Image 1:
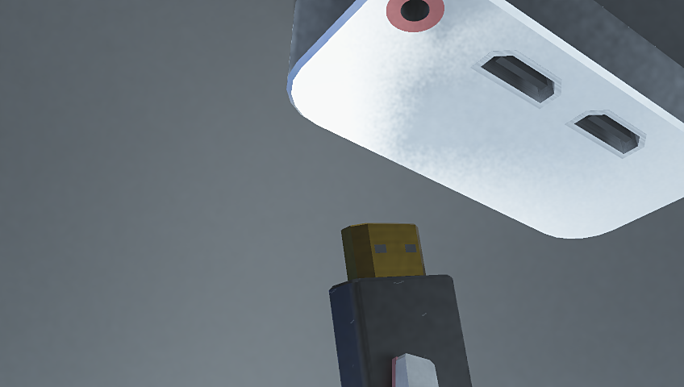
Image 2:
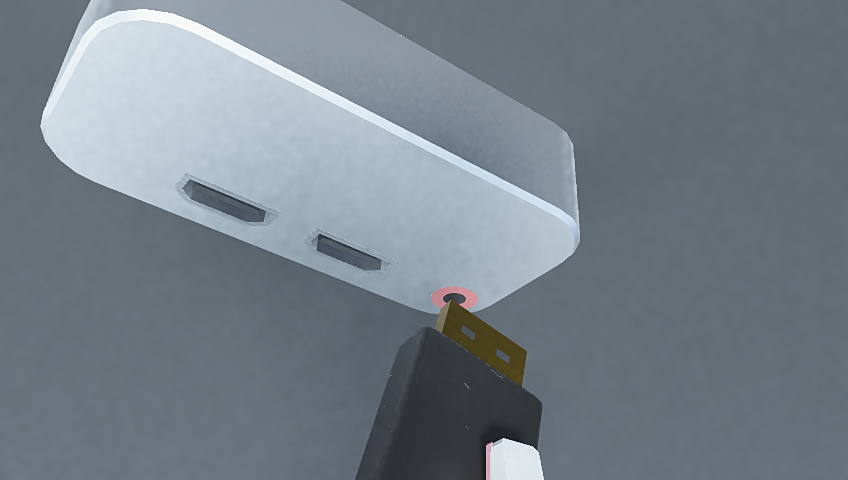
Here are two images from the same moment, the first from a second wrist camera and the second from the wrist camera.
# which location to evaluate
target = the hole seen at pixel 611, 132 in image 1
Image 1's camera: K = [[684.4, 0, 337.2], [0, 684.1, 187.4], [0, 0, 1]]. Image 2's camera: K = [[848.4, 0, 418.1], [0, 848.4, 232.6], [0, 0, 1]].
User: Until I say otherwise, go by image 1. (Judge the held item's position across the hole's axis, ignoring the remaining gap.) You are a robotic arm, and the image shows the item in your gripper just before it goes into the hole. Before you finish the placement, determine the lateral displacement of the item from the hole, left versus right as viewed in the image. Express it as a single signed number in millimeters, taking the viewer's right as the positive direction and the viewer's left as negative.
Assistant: -39.8 mm
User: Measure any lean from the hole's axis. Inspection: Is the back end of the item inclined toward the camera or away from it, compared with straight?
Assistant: The back end is inclined 21° away from the camera.
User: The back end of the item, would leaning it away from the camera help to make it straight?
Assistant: No
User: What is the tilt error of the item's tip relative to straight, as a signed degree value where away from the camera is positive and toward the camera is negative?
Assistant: -21°
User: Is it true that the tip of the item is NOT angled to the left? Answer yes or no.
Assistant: no
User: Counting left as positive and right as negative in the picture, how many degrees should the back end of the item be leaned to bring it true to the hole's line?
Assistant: 4°
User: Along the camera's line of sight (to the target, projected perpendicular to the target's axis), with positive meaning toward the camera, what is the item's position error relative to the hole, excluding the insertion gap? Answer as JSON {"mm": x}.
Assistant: {"mm": 11.2}
